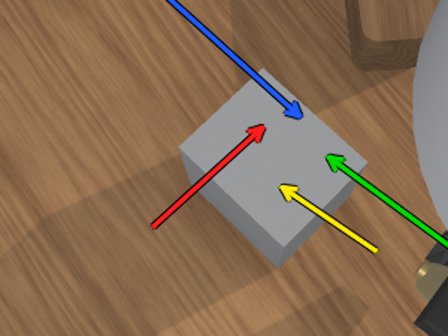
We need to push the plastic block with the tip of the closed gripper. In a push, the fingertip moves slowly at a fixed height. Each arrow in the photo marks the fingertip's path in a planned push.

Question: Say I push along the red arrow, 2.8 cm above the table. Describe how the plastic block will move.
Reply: It slides, and turns clockwise by about 40° (seen from above).
